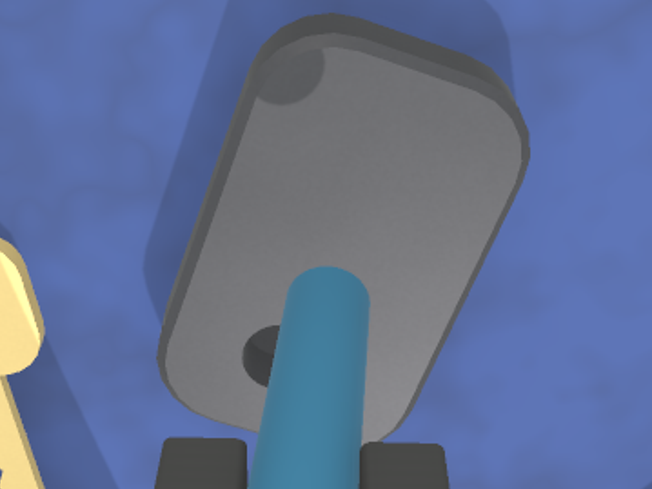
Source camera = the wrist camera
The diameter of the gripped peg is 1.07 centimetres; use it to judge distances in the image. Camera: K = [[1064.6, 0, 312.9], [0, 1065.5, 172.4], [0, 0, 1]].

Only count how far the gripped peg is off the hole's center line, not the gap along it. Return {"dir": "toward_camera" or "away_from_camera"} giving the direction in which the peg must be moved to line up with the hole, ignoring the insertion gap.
{"dir": "away_from_camera"}

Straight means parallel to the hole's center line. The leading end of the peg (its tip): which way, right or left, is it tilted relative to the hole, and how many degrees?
Right, 5°

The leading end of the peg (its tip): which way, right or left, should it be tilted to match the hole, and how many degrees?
Left, 5°

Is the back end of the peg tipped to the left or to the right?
left

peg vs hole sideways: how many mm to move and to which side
7 mm, left

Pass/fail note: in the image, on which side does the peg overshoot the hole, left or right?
Right

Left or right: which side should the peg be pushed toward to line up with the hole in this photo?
left
